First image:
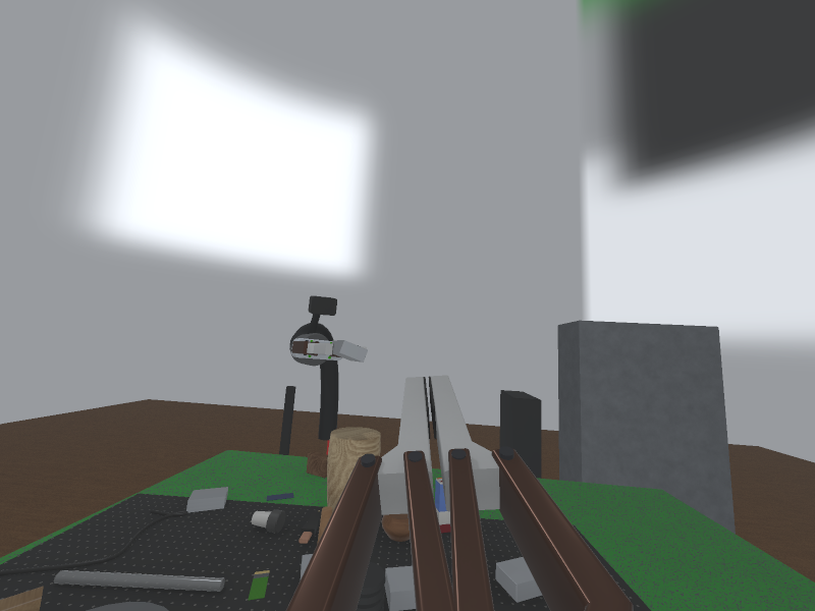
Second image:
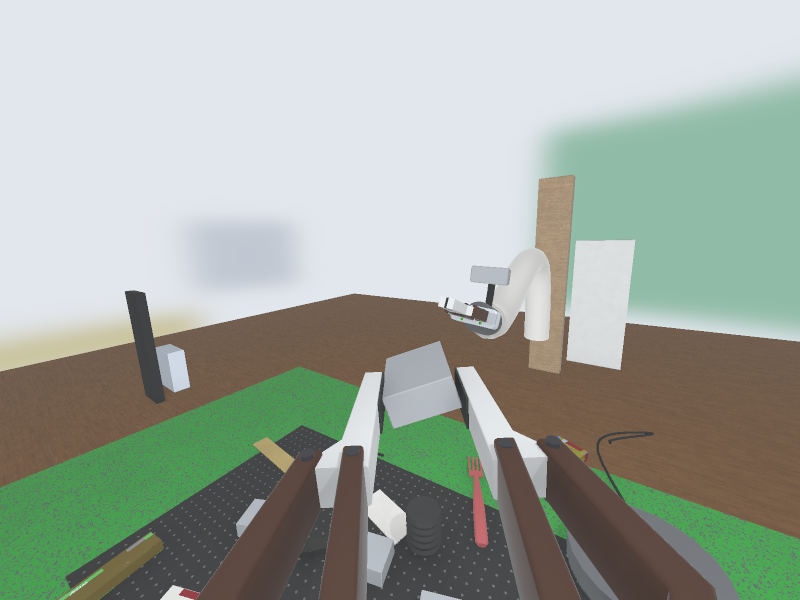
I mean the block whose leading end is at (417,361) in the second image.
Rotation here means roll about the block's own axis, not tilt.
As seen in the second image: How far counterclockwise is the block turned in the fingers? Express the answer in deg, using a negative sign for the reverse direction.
15.8

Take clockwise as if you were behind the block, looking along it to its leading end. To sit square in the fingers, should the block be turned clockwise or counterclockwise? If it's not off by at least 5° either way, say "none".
clockwise
